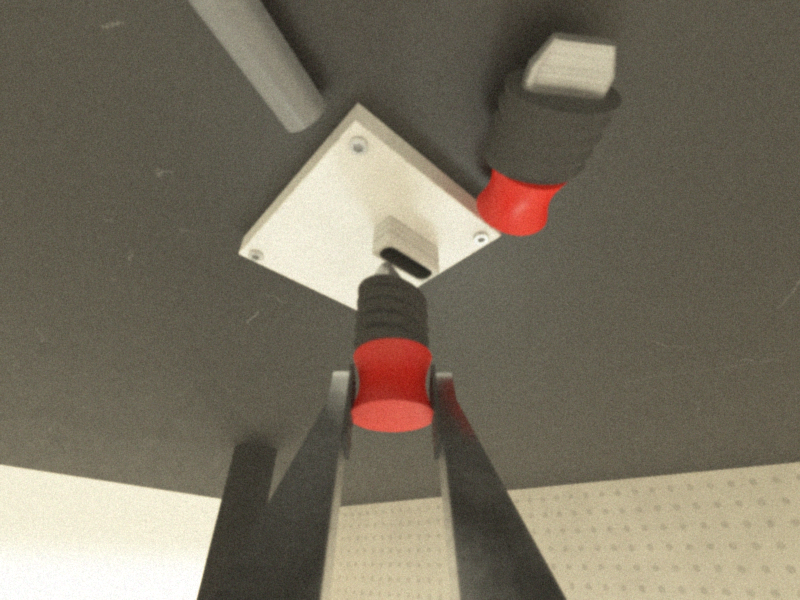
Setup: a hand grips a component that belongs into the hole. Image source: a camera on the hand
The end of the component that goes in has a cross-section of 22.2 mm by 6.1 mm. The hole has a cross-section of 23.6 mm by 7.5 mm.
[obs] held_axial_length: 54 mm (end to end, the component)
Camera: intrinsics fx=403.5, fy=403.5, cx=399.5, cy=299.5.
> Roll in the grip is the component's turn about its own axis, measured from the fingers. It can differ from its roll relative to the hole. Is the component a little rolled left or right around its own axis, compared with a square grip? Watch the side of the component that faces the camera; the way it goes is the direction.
Left

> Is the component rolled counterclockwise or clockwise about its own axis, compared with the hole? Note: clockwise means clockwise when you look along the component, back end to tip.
Clockwise

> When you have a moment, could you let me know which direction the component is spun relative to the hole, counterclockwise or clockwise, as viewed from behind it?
Clockwise

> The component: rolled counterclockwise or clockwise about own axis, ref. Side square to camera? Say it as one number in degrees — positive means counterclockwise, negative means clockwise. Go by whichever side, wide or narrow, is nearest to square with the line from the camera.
29

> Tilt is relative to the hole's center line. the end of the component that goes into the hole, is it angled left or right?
left

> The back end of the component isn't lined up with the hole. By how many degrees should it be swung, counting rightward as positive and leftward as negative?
-2°

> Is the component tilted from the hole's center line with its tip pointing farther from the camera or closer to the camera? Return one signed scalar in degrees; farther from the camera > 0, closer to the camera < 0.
2

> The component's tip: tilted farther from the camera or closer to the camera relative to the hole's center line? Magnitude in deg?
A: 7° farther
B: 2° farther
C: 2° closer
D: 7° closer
B
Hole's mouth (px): (406, 264)
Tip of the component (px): (393, 275)
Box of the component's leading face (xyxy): [379, 262, 406, 286]
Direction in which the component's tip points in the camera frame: [0.00, -0.80, 0.60]

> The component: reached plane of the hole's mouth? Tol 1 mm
No
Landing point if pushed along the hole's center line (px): (393, 266)
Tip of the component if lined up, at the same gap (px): (406, 272)
